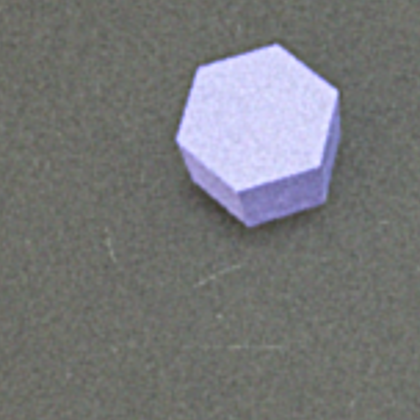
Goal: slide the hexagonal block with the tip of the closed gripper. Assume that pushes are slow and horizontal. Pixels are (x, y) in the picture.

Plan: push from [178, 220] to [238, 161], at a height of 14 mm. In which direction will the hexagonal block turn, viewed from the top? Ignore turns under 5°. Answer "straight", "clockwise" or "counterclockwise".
straight
